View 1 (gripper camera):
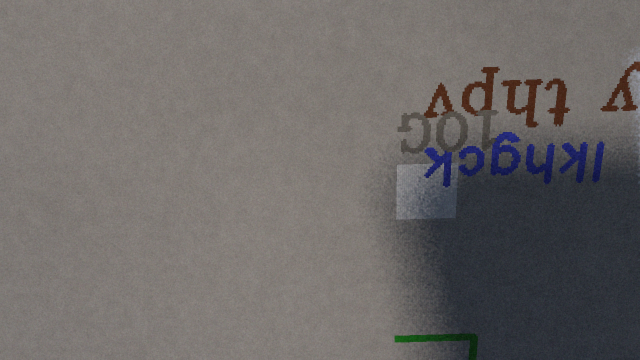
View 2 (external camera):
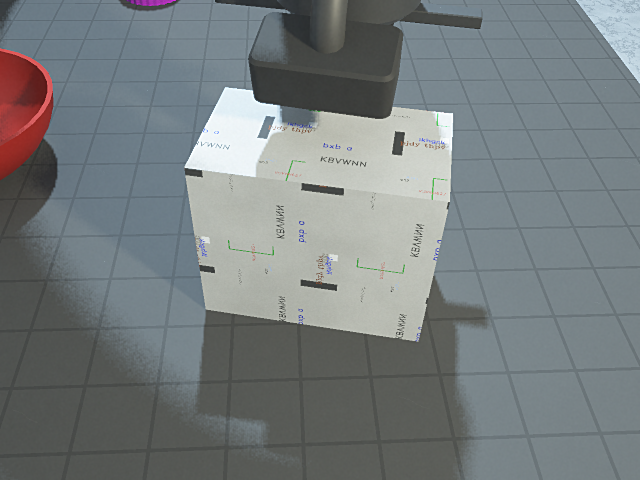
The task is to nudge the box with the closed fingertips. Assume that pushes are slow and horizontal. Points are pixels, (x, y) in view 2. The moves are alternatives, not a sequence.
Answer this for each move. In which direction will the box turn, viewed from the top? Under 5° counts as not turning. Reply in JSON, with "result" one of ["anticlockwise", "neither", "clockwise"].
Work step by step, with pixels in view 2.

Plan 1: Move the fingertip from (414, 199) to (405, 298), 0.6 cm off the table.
Center of mass: (323, 216)
Looking along the push, its line passes 4.7 cm left of the center of mass.
Pushing on the left turns it clockwise.
Answer: {"result": "clockwise"}

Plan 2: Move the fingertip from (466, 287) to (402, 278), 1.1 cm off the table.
Center of mass: (323, 216)
The line of the push goes through the center of mass.
That leaves almost no lever to turn it.
Answer: {"result": "neither"}

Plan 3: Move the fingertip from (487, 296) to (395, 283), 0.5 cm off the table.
Center of mass: (323, 216)
The line of the push goes through the center of mass.
That leaves almost no lever to turn it.
Answer: {"result": "neither"}
